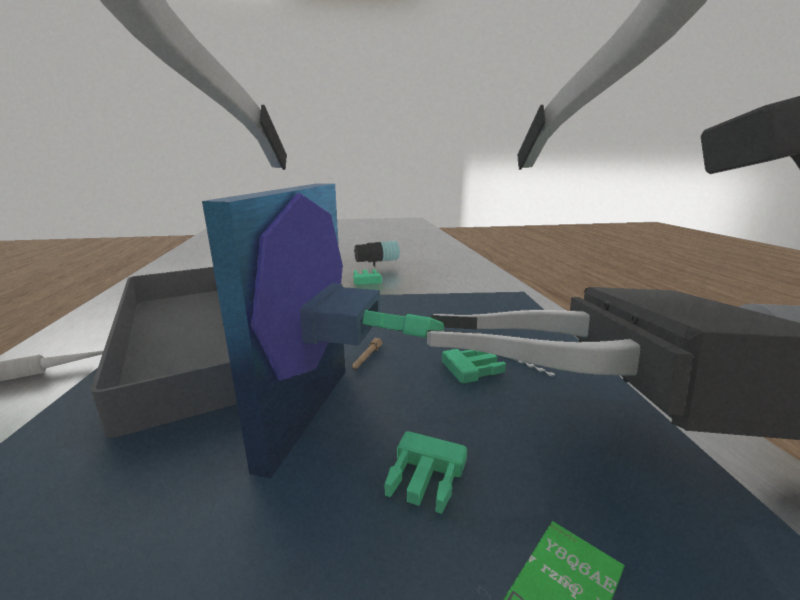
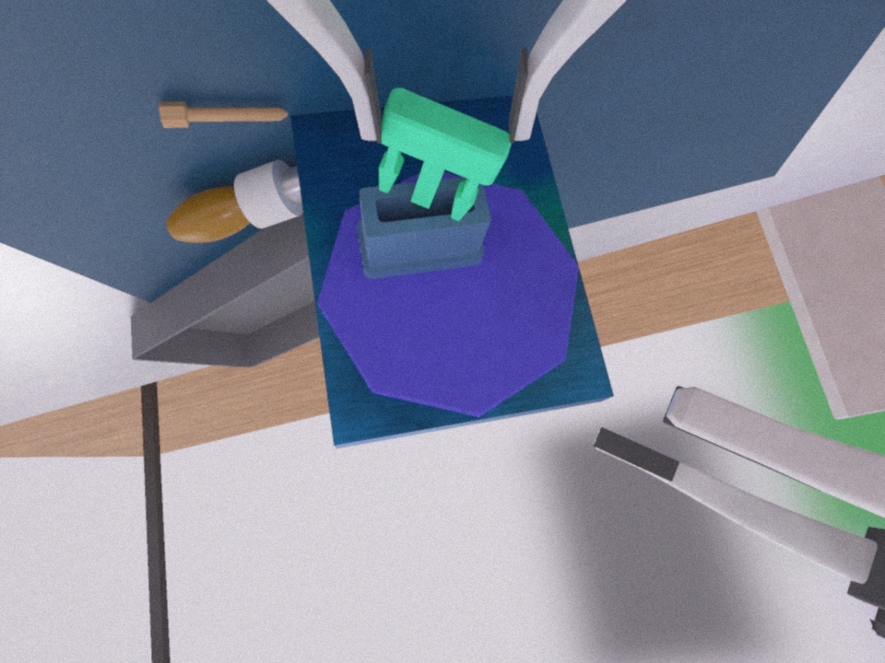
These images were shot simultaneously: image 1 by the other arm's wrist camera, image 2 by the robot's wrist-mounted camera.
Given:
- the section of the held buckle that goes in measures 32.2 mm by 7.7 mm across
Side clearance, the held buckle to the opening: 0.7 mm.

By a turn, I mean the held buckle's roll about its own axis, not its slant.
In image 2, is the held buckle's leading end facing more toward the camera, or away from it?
away

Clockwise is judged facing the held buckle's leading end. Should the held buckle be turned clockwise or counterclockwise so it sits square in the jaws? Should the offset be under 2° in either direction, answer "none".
clockwise
